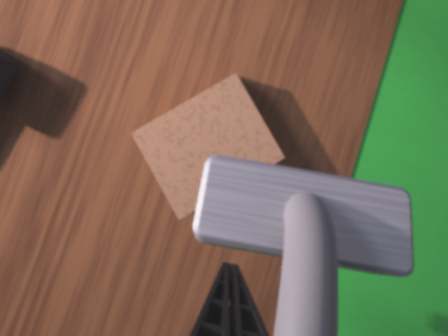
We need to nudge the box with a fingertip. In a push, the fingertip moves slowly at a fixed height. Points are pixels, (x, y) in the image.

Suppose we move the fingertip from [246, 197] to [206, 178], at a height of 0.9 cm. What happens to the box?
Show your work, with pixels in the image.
In the image, it goes mostly left.
The center of mass is at [208, 143].
The push's line passes below the center of mass.
Pushing left, below the center of mass, turns it clockwise.
Answer: It slides, and turns clockwise by about 20° (seen from above).
